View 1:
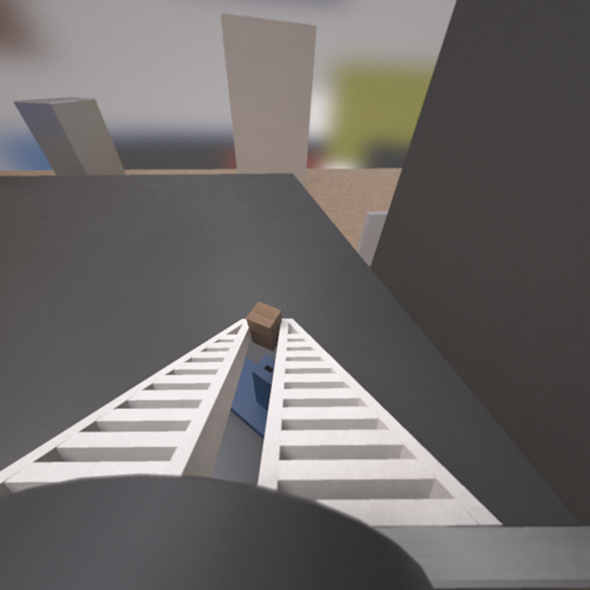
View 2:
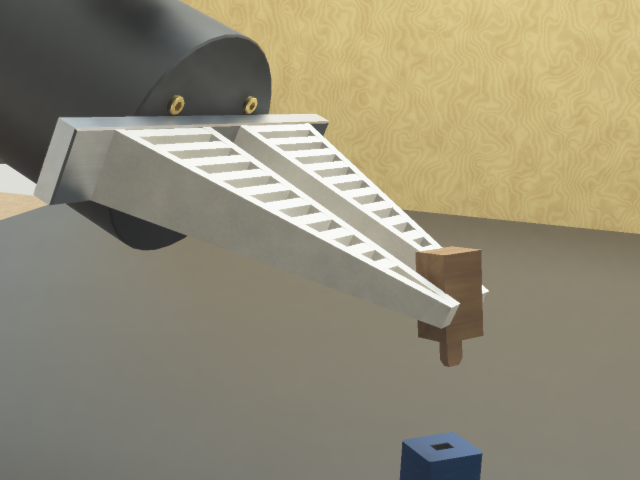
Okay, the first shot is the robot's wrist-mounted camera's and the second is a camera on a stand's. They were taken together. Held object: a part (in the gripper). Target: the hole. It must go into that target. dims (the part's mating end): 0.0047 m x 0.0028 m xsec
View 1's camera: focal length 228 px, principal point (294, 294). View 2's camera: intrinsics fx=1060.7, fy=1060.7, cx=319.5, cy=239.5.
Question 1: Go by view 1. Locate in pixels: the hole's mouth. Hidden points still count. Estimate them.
(268, 368)

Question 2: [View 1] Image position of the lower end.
(269, 345)

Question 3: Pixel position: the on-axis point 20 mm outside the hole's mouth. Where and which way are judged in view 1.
(267, 348)

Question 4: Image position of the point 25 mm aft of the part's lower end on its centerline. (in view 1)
(264, 317)

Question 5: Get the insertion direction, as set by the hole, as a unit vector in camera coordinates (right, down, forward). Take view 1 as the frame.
[-0.05, 0.75, 0.66]

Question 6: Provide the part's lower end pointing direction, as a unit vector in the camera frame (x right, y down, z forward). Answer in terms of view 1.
[0.00, 0.65, 0.76]

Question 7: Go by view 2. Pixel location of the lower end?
(451, 365)

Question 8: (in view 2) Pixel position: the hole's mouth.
(442, 446)

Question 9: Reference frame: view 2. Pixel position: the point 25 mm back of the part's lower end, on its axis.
(448, 262)

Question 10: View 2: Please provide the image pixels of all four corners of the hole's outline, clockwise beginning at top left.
(430, 445), (447, 442), (453, 447), (436, 450)

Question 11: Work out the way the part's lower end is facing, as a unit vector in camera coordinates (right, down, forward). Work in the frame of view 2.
[0.04, 0.99, 0.12]

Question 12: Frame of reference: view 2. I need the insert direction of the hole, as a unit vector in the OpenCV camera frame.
[-0.05, 0.97, 0.22]

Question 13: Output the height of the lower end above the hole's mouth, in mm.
21.3 mm

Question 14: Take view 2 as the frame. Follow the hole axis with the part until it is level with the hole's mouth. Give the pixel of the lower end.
(444, 448)

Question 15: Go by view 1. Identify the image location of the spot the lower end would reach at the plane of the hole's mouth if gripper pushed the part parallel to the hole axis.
(270, 367)

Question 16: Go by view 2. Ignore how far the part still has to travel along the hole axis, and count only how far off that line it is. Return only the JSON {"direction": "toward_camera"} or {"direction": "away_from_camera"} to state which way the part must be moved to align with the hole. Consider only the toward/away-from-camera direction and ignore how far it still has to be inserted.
{"direction": "away_from_camera"}

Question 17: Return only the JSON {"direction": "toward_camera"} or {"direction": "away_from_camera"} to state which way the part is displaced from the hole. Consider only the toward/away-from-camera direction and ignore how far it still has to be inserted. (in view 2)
{"direction": "toward_camera"}

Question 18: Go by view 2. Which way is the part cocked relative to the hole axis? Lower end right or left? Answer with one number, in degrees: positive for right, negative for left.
6

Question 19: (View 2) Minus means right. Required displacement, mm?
0.7 mm

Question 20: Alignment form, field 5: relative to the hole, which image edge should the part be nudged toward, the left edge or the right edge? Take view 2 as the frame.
Left edge

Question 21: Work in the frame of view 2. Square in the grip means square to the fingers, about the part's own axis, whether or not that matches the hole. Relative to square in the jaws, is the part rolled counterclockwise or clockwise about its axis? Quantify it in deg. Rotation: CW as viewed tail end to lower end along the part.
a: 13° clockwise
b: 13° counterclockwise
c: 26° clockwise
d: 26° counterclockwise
c

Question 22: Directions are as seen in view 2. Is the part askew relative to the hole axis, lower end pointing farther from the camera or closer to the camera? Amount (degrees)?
Closer, 5°

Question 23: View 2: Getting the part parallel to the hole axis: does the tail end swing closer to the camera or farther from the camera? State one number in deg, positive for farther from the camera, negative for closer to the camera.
-5
